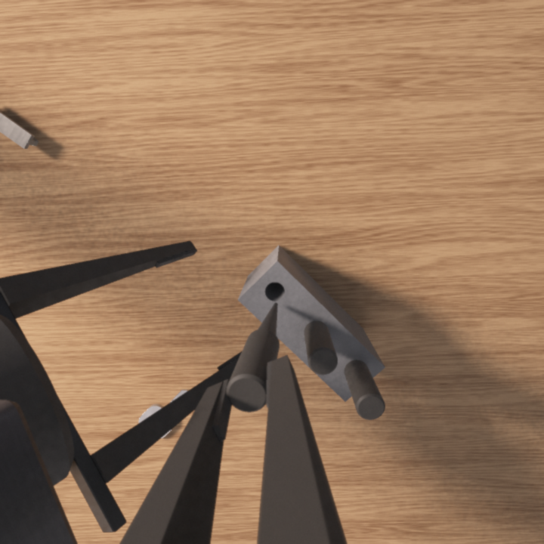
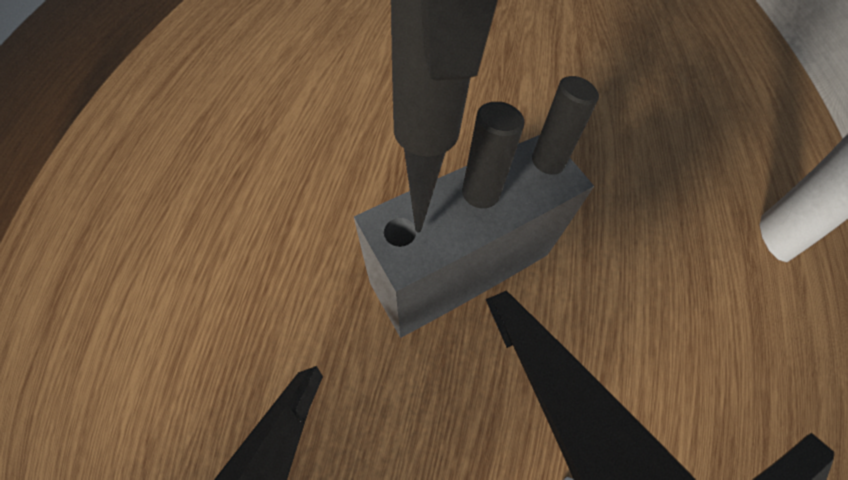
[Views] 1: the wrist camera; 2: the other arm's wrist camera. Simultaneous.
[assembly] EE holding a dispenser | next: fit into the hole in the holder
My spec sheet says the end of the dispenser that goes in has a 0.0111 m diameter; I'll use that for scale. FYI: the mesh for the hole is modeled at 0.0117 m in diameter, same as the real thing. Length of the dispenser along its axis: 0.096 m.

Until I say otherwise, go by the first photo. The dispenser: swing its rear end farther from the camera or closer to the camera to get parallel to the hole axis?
closer
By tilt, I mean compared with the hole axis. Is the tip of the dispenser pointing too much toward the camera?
Yes
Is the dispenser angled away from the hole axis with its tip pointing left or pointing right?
right
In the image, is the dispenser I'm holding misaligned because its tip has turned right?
Yes
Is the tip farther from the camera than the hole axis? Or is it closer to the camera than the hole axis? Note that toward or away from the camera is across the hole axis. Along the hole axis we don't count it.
farther
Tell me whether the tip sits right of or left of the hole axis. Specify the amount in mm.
right, 1.2 mm
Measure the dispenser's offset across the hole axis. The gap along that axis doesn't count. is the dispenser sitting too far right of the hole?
yes
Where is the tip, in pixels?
(275, 304)
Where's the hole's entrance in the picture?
(274, 291)
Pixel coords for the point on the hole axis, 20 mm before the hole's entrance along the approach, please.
(274, 301)
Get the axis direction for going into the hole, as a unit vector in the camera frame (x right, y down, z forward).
[0.02, -0.21, 0.98]
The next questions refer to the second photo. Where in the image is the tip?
(418, 229)
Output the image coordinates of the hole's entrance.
(400, 232)
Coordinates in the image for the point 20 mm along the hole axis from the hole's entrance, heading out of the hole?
(398, 201)
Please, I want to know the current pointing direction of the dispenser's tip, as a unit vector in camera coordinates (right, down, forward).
[-0.05, 0.38, 0.92]
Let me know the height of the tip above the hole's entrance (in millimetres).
4.0 mm
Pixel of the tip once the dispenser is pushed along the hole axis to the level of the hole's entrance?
(418, 234)
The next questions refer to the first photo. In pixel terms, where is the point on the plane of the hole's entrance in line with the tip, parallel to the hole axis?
(276, 302)
